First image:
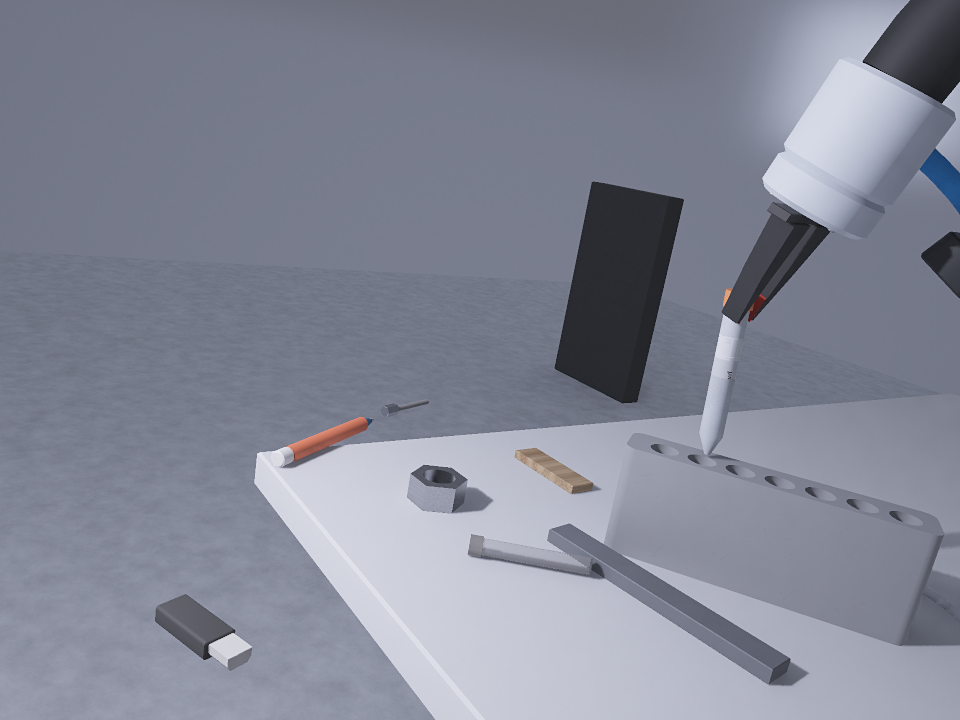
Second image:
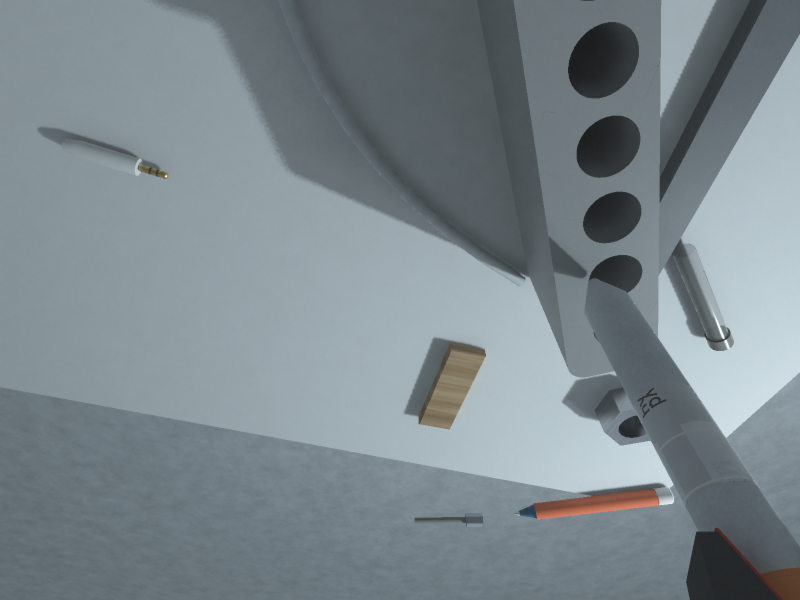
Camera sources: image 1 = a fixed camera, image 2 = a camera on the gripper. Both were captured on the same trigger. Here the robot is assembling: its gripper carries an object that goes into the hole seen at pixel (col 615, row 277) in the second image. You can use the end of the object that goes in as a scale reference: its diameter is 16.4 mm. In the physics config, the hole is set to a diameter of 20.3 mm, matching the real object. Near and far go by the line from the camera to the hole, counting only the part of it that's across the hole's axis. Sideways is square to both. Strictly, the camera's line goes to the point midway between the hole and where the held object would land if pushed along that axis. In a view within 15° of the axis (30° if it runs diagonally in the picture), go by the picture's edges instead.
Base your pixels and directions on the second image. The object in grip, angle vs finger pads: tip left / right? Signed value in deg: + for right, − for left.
-1.2
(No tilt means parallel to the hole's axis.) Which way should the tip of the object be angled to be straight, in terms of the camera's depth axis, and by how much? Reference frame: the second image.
Away from the camera, 2.5°
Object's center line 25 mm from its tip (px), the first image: (713, 420)
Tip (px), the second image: (593, 282)
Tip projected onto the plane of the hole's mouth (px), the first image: (706, 457)
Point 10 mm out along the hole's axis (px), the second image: (625, 292)
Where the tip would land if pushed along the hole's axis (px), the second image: (591, 279)
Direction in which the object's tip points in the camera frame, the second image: [-0.02, -0.62, 0.79]
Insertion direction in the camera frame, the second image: [0.00, -0.58, 0.81]
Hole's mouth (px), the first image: (701, 460)
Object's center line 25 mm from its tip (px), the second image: (618, 325)
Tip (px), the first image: (707, 453)
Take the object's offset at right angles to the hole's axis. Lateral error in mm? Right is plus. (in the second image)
-7.7 mm
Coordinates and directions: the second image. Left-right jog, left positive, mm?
-7.7 mm
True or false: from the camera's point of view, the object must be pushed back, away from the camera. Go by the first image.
False
